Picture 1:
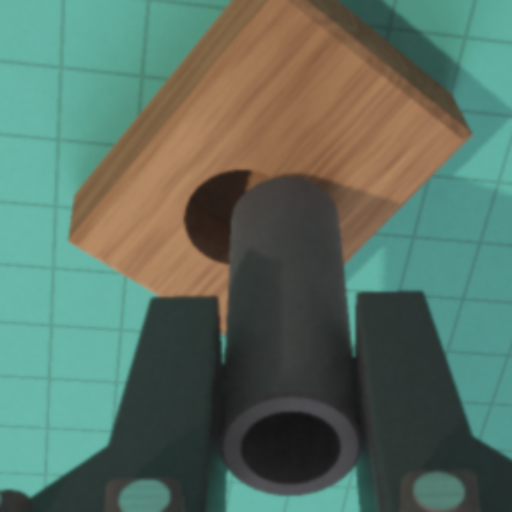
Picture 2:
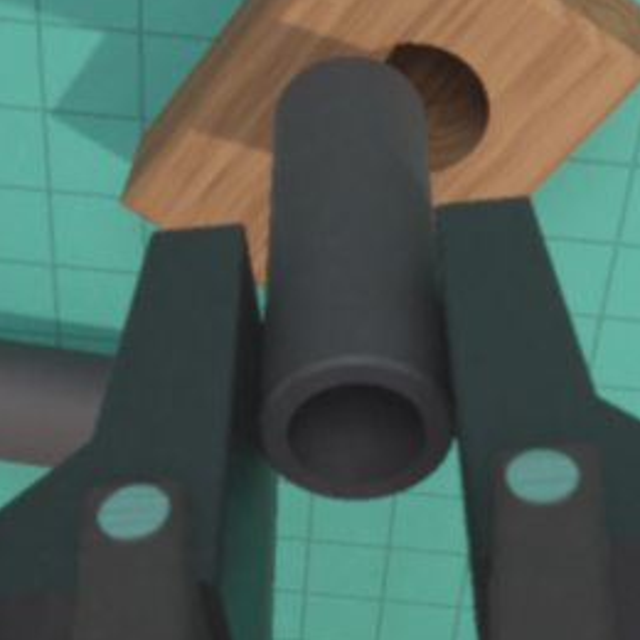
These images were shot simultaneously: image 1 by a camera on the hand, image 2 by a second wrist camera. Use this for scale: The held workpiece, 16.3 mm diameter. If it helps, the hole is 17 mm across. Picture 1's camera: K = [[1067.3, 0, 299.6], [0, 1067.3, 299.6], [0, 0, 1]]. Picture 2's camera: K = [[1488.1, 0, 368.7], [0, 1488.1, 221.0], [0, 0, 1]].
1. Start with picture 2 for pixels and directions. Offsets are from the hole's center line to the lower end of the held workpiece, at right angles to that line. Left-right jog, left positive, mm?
-6.7 mm
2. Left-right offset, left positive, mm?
6.7 mm
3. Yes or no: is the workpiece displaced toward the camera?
No
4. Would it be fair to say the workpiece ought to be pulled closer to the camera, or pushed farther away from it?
pulled
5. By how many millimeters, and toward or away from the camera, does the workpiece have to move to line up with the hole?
0.9 mm toward the camera.
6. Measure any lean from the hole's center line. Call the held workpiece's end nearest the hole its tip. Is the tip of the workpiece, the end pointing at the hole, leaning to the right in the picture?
No
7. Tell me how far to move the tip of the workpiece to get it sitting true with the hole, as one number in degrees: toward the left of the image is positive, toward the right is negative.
-5°
